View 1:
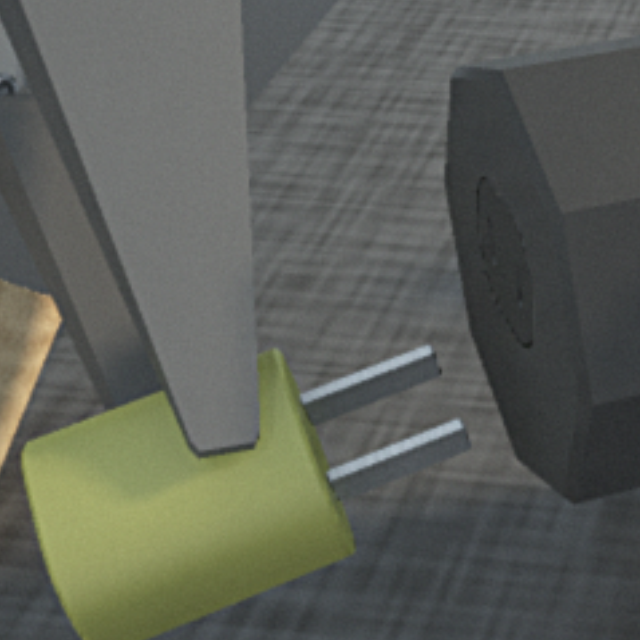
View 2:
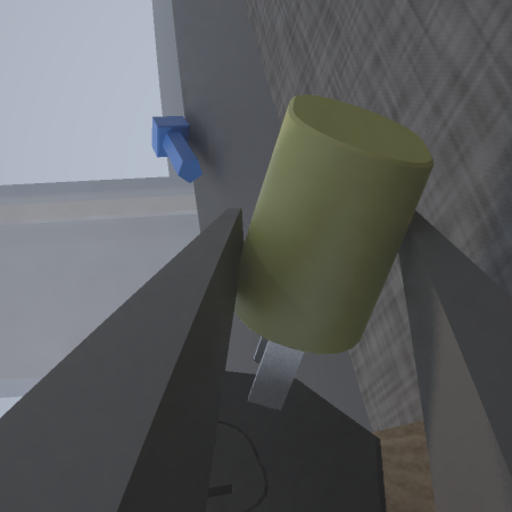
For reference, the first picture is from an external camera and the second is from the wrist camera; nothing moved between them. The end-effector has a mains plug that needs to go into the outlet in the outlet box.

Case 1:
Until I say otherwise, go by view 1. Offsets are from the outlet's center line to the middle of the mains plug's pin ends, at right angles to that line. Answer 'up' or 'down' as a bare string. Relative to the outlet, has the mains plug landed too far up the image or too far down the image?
down
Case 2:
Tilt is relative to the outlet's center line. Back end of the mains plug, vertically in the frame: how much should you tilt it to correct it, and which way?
9°, up
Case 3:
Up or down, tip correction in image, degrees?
Down 9°
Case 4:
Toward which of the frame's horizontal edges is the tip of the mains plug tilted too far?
Toward the top edge
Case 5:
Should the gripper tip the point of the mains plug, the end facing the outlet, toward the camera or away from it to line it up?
Away from it
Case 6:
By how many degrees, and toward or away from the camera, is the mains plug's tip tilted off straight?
9 degrees, toward the camera.
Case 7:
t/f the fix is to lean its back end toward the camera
true
